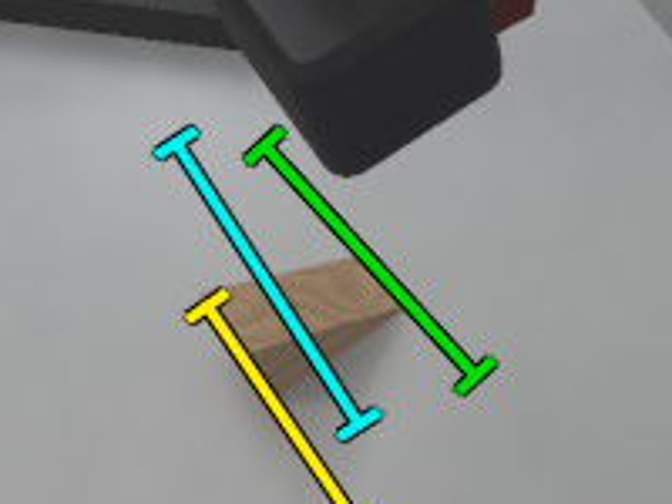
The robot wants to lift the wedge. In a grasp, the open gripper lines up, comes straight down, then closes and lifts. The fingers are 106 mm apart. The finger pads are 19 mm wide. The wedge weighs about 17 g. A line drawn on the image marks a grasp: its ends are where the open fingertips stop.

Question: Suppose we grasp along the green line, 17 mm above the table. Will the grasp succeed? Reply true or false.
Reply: false
